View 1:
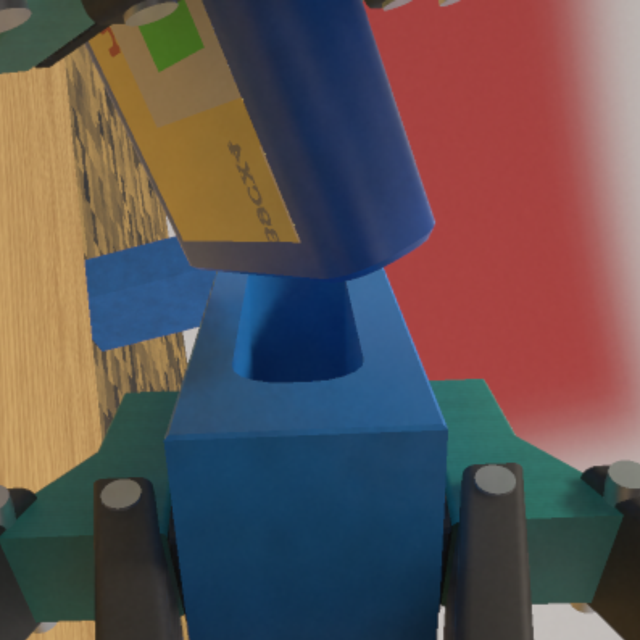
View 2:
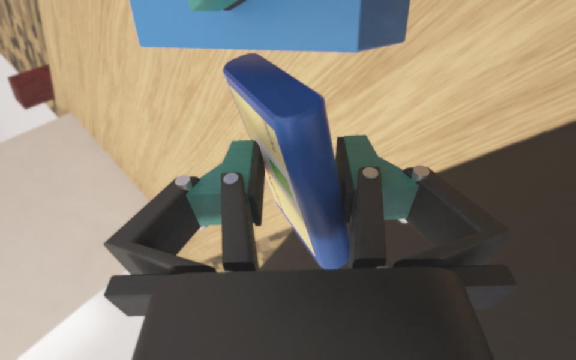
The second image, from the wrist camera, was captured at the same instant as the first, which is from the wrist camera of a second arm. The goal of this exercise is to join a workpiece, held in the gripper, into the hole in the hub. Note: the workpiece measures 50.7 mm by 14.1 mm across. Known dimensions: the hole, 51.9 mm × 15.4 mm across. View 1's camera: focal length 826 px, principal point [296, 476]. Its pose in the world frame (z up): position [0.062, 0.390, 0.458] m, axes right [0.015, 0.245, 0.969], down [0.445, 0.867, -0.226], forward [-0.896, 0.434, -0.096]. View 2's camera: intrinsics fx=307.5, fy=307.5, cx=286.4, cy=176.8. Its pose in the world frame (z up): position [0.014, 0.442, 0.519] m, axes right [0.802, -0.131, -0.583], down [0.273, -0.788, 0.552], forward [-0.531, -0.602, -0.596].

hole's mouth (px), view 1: [296, 312]
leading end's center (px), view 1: [295, 252]
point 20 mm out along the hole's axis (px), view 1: [290, 157]
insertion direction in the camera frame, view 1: [0.04, 0.88, 0.47]
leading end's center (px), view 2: [264, 79]
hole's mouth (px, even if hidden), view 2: [251, 45]
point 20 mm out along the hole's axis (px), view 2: [256, 114]
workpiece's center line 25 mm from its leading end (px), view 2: [285, 145]
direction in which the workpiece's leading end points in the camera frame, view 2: [-0.24, -0.70, -0.67]
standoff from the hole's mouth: 9.0 mm
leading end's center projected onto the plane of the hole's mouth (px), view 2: [262, 45]
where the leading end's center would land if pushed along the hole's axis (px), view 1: [297, 321]
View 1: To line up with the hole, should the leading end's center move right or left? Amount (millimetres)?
0.1 mm left
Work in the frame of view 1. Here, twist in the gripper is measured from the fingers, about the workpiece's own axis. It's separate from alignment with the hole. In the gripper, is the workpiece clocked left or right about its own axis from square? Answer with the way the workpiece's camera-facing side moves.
left
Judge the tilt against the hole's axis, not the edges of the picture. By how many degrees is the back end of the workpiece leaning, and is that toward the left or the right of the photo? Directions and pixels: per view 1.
20°, toward the left.
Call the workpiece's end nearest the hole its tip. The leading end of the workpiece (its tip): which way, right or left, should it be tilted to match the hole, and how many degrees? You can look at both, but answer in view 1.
Left, 20°
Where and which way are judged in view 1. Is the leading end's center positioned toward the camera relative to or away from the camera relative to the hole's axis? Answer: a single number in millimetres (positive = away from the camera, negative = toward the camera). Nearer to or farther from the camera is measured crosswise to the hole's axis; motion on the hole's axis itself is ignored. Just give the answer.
-4.1
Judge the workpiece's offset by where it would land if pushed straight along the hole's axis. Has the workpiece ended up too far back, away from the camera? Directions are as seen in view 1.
No
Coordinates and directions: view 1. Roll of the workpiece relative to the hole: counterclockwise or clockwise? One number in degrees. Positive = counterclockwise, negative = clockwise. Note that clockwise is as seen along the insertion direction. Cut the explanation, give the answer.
+29
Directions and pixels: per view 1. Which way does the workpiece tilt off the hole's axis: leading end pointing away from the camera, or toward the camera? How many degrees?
0 degrees
